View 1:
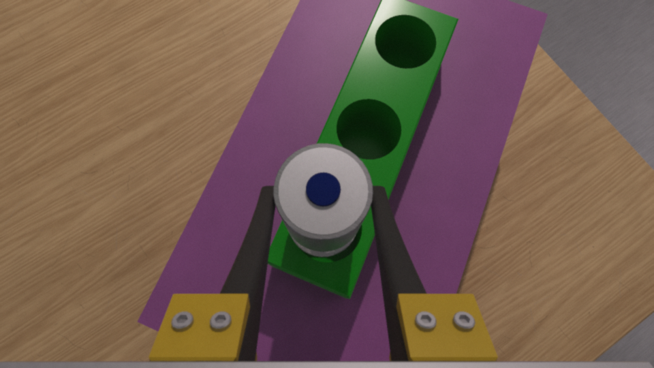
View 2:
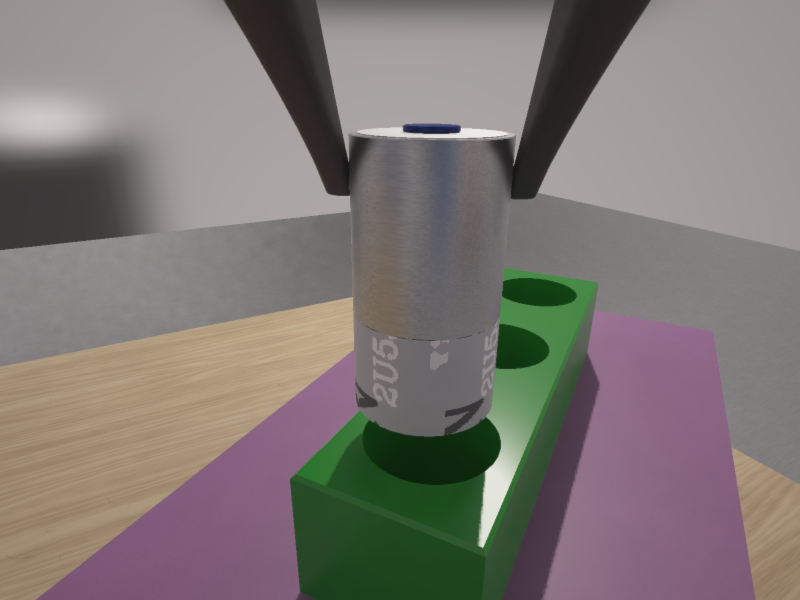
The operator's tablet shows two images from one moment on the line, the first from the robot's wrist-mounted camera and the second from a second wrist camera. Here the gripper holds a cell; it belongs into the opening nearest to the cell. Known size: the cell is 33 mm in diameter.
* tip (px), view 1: (323, 221)
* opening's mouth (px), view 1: (327, 227)
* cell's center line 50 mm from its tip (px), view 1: (323, 197)
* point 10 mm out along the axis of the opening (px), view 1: (327, 223)
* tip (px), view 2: (423, 395)
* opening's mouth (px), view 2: (431, 436)
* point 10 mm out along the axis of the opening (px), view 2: (432, 401)
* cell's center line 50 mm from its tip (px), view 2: (429, 187)
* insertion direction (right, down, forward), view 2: [-0.01, 0.93, 0.37]
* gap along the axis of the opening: 11.0 mm
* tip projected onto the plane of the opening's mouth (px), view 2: (422, 433)
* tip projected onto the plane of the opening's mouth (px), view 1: (323, 225)
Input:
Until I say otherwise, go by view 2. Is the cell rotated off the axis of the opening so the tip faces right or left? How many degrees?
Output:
0°
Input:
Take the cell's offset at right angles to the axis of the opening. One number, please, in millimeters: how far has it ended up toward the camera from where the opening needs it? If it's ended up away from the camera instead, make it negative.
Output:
-1.0 mm
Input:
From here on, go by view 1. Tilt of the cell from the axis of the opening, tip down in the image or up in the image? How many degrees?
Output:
0°
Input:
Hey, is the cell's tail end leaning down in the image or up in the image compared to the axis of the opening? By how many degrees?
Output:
0°
